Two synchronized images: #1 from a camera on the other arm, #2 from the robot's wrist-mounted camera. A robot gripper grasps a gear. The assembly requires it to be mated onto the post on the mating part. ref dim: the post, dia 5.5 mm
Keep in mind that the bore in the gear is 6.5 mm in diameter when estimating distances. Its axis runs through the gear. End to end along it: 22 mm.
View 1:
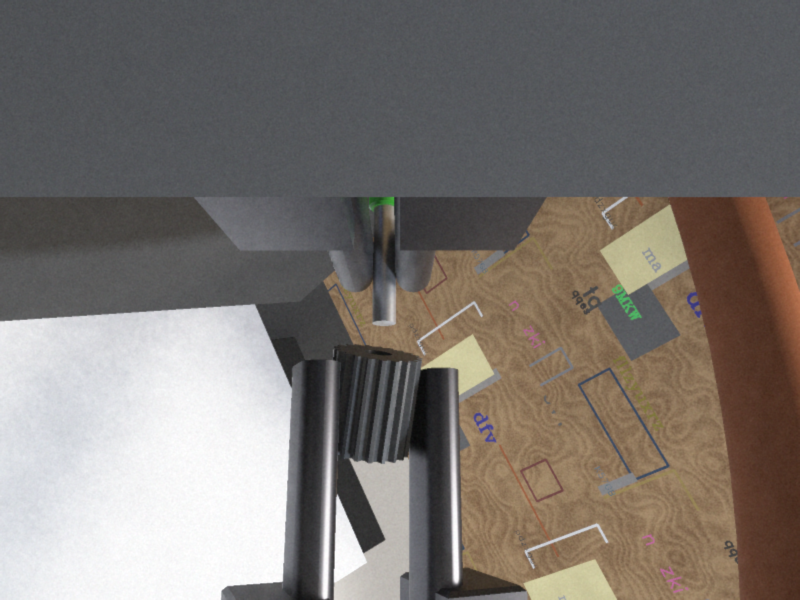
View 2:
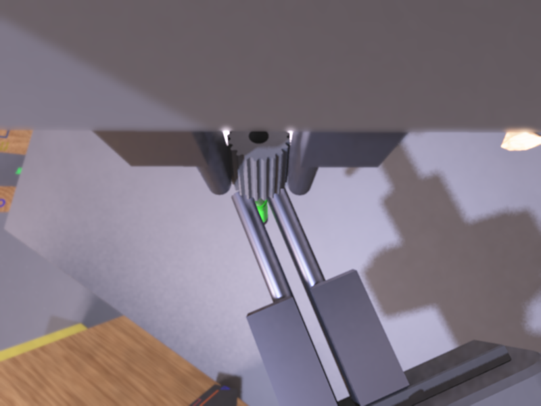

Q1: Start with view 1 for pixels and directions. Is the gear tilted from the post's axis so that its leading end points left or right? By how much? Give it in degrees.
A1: Right, 8°
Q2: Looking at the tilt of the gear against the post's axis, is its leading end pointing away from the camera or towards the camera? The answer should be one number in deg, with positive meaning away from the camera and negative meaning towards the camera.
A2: -19
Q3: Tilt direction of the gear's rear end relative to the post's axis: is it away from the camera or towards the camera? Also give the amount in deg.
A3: Away, 19°
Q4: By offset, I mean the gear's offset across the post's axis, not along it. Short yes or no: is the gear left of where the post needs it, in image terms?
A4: Yes
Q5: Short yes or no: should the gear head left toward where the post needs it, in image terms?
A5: No
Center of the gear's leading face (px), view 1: (378, 352)
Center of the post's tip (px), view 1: (384, 323)
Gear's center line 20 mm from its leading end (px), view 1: (366, 437)
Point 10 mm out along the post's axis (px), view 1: (383, 366)
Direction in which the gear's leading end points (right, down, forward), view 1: [0.14, -0.99, -0.06]
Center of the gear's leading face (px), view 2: (259, 177)
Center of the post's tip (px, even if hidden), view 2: (256, 183)
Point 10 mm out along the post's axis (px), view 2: (255, 176)
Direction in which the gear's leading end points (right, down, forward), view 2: [-0.01, 0.54, 0.84]
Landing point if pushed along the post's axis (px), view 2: (259, 182)
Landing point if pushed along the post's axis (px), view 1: (378, 323)
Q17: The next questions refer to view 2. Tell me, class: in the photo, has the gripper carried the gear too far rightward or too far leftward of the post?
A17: It has carried it too far rightward.
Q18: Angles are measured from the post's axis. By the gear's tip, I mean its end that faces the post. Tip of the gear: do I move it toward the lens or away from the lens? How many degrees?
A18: Away from the lens, 20°
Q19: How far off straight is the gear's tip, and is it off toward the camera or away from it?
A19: 20°, toward the camera
